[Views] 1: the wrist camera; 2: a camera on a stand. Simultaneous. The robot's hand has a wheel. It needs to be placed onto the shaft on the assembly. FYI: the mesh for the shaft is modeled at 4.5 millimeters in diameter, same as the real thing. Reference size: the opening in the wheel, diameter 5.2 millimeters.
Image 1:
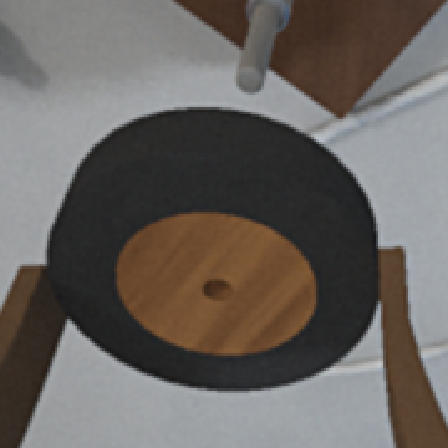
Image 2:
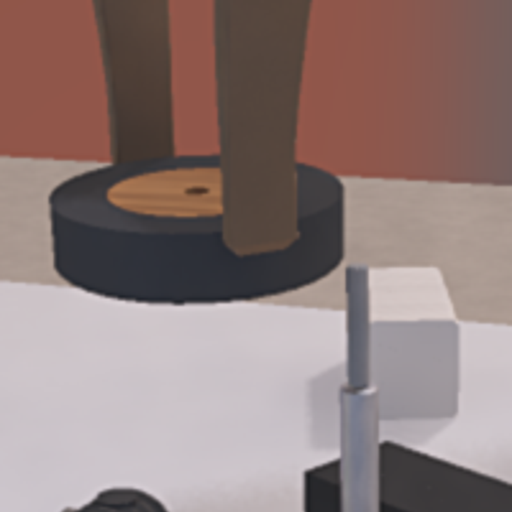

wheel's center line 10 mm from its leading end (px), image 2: (197, 208)
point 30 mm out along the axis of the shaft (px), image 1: (218, 194)
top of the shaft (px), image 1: (249, 81)
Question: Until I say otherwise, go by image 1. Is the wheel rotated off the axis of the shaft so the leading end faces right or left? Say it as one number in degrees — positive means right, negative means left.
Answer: -2.4
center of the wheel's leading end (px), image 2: (199, 259)
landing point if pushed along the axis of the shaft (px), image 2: (200, 275)
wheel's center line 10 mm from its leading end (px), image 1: (220, 276)
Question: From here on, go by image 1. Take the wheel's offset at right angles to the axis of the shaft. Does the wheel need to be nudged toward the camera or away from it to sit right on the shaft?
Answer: Toward it
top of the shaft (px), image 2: (357, 265)
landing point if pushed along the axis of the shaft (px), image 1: (229, 228)
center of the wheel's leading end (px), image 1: (227, 239)
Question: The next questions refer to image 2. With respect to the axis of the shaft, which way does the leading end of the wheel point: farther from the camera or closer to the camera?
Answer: farther
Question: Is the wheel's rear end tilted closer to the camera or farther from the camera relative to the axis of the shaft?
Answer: closer
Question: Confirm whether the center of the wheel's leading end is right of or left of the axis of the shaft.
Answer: left
